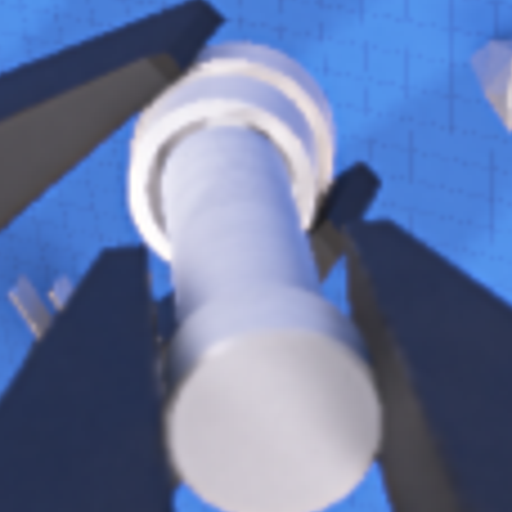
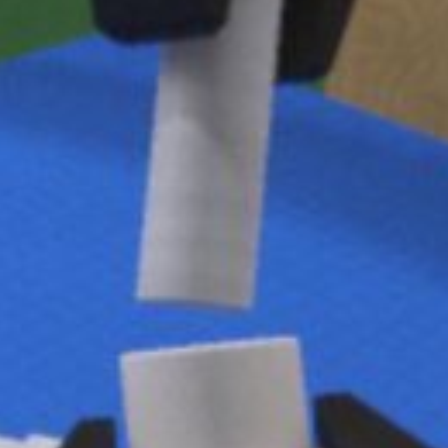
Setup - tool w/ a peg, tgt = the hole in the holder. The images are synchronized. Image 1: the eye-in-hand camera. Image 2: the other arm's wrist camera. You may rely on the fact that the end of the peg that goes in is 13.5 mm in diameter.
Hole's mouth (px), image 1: x=221, y=191
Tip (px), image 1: x=224, y=184
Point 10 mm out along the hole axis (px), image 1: x=212, y=218
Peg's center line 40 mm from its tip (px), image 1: x=263, y=369
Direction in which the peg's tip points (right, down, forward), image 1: [-0.03, -0.33, 0.94]
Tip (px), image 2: x=193, y=305
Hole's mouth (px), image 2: x=208, y=346
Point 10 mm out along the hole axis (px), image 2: x=199, y=259
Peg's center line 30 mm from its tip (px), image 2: x=218, y=56
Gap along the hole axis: 4.9 mm
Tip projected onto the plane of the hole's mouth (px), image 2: x=198, y=347
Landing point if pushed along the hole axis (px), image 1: x=228, y=171

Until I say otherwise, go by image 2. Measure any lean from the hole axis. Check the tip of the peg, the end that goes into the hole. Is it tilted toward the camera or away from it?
Toward the camera

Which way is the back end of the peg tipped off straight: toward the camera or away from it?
The back end is tipped away from the camera.

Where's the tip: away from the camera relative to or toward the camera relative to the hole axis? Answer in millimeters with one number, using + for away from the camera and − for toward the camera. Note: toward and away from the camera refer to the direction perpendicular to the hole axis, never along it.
2.1

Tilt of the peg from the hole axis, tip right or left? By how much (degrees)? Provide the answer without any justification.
Left, 12 degrees

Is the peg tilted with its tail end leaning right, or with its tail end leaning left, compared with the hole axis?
Right

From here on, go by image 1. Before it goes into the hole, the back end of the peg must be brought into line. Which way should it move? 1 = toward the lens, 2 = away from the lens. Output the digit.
1
